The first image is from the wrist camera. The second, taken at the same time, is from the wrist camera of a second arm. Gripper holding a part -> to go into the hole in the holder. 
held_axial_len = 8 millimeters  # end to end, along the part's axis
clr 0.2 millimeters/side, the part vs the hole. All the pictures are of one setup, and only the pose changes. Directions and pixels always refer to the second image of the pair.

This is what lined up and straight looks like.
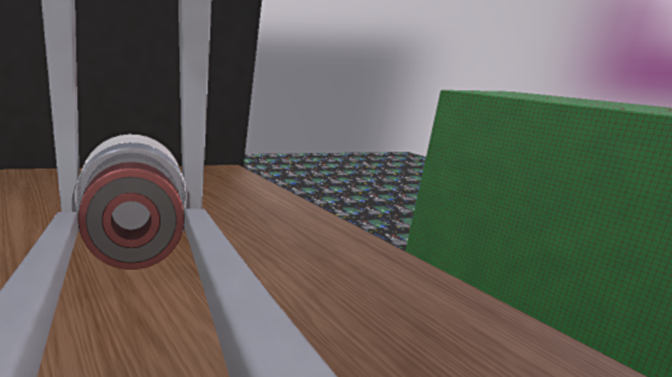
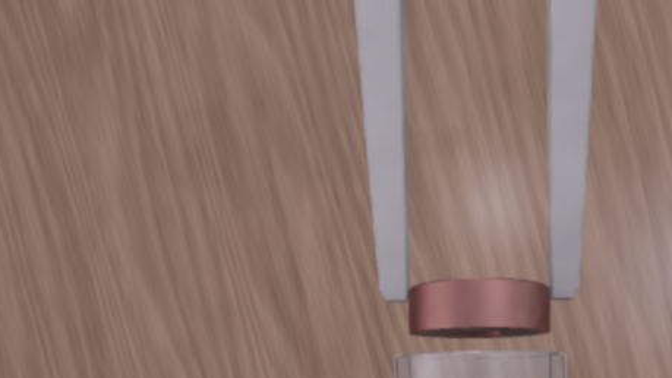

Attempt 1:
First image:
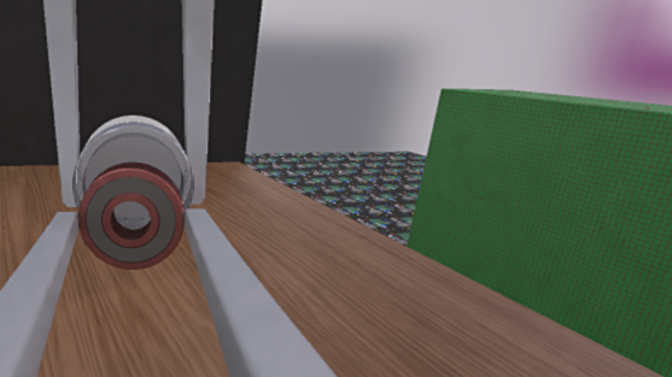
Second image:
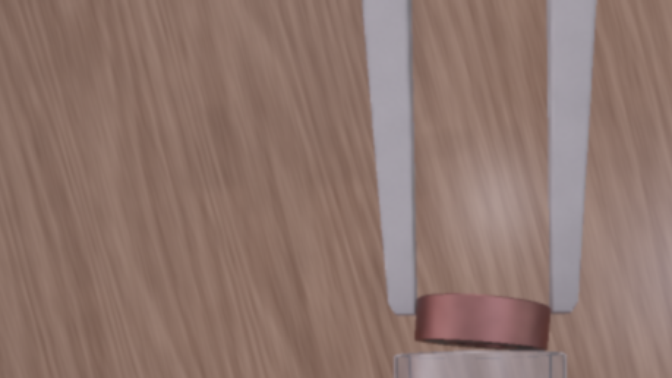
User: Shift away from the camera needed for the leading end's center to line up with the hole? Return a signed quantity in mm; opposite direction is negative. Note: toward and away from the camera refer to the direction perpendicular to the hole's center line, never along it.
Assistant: -5.9
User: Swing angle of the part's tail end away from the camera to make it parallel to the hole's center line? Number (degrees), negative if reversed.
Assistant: 0

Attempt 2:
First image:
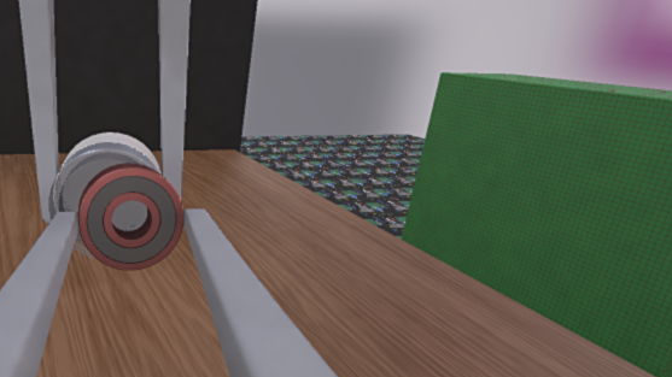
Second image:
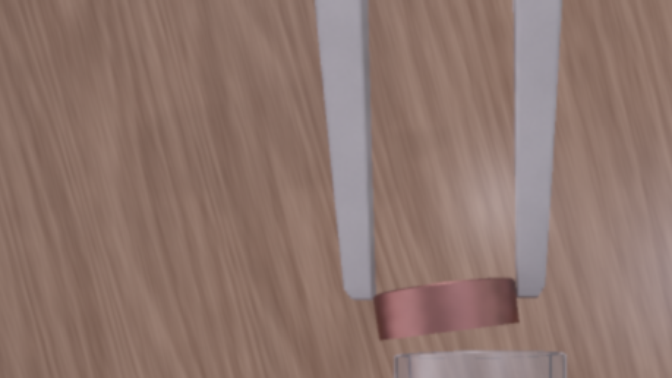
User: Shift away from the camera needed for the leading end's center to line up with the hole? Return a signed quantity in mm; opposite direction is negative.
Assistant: -0.3
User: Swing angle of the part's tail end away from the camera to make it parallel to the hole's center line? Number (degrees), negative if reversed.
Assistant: 5

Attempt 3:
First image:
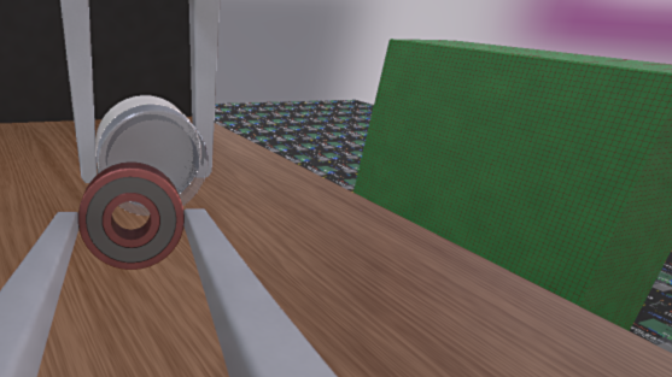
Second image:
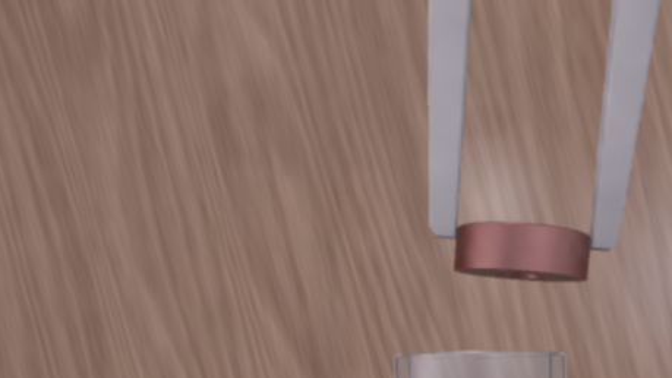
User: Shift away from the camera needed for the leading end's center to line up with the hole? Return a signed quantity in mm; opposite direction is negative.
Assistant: -7.2
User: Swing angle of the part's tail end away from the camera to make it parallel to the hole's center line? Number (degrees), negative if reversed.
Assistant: 6

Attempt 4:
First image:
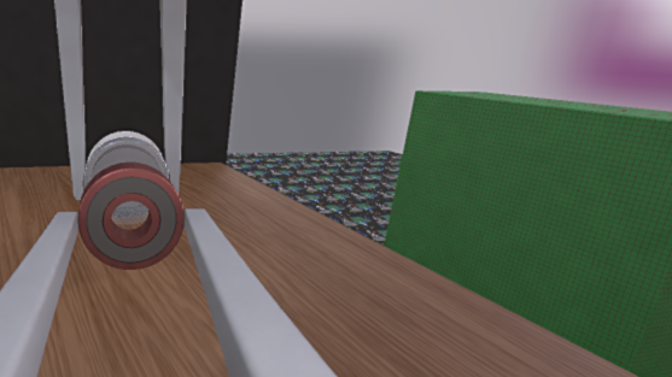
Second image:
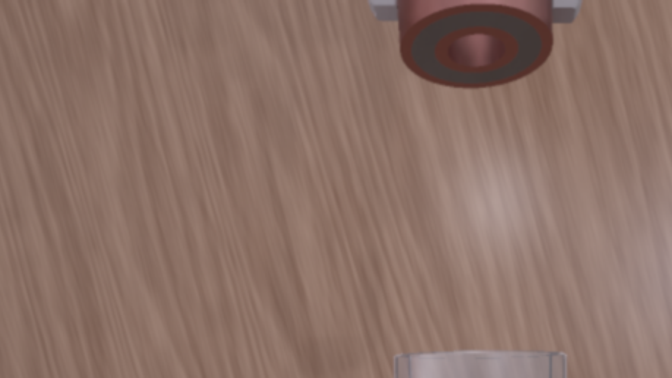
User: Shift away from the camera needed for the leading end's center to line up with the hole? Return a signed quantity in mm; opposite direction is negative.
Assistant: 5.5
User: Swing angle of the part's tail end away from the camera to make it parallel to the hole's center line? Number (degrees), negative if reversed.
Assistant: 0
